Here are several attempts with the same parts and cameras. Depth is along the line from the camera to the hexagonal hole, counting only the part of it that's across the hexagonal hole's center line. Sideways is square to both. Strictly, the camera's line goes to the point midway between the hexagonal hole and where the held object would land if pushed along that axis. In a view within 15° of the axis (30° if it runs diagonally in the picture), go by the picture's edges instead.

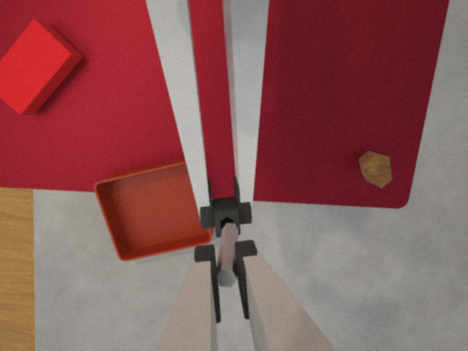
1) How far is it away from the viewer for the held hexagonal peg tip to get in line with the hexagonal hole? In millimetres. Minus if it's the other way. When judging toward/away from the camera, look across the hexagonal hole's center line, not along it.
+1

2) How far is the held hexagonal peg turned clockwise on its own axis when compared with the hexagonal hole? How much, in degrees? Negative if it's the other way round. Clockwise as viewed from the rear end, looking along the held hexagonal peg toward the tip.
-21.5

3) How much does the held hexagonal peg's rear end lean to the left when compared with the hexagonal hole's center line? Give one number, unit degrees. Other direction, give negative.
+6.3

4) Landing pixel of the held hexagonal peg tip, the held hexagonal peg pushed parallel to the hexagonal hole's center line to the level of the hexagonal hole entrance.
(228, 222)

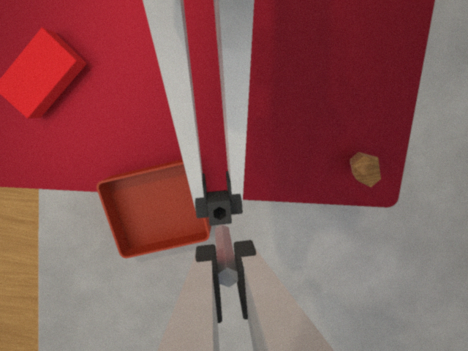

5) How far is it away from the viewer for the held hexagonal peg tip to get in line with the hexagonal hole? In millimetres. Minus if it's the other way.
0

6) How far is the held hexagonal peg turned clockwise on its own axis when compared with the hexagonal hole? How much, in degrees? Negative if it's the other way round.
0.0

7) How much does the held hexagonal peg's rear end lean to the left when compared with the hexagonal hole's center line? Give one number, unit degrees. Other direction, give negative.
0.0

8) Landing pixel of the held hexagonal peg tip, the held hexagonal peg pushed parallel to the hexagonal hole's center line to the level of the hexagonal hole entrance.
(219, 213)

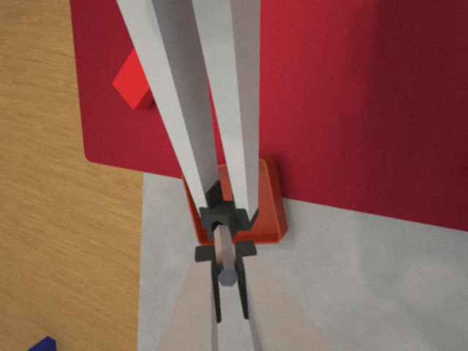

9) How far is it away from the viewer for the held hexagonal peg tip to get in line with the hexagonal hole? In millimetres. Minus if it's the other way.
+4

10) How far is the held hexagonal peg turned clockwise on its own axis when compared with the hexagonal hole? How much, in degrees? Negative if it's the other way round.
-18.5

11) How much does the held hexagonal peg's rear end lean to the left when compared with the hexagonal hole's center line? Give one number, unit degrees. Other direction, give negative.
-16.8

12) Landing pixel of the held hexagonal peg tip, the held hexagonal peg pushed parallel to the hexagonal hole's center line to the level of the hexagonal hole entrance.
(227, 226)

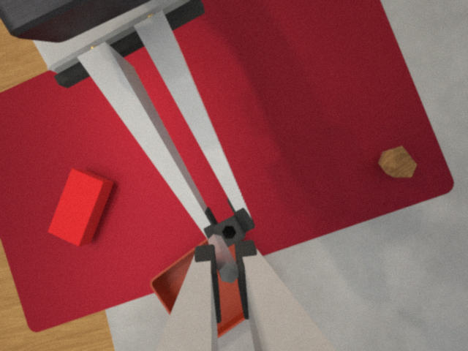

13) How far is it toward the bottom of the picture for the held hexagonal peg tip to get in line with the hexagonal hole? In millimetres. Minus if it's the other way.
-2

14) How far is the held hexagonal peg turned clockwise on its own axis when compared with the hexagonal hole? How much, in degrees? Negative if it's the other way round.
+13.7

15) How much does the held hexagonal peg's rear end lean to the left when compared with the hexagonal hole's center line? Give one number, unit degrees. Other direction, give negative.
-13.8

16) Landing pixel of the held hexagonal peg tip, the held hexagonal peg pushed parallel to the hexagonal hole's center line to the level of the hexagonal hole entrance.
(220, 236)

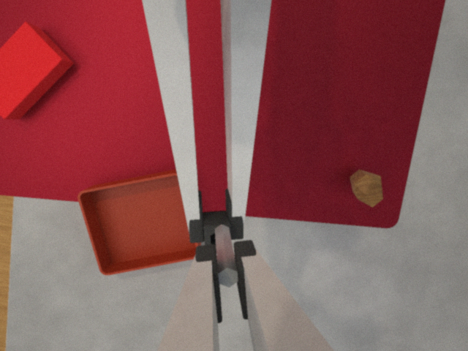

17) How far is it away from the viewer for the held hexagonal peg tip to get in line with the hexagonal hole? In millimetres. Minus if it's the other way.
+3

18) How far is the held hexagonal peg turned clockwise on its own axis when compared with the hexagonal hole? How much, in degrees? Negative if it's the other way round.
-2.6

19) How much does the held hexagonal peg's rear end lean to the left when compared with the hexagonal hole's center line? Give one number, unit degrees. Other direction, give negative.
+1.9

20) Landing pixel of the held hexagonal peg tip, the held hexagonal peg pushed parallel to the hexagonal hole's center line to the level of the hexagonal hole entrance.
(222, 231)

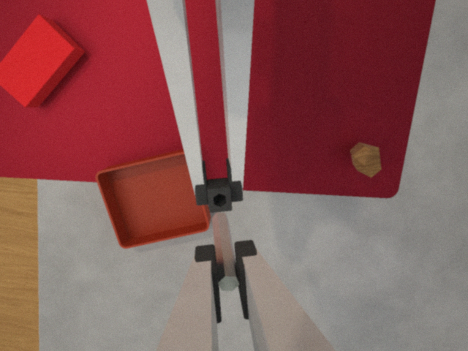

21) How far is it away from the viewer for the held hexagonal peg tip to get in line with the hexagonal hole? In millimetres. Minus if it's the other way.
0

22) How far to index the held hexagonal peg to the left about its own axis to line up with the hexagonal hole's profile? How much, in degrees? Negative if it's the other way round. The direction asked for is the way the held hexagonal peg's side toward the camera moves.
-15.3

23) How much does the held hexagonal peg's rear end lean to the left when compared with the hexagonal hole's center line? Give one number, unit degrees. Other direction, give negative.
-0.1

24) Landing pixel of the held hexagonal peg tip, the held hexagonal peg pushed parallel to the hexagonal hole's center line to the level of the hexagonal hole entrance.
(217, 200)

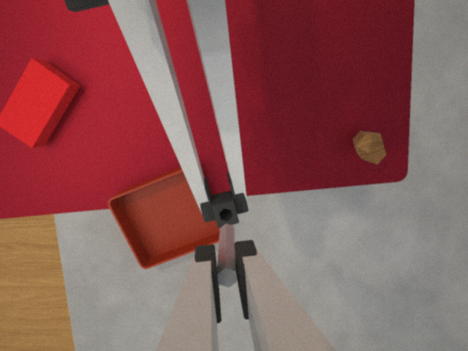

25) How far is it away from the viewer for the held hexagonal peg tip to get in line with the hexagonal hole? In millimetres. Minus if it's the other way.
+2

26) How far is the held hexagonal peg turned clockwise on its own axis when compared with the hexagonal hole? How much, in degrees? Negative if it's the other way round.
+3.3

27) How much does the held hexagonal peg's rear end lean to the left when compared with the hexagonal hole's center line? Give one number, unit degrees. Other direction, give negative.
+4.0

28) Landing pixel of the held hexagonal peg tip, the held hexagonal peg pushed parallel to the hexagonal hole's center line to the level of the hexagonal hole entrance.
(224, 211)
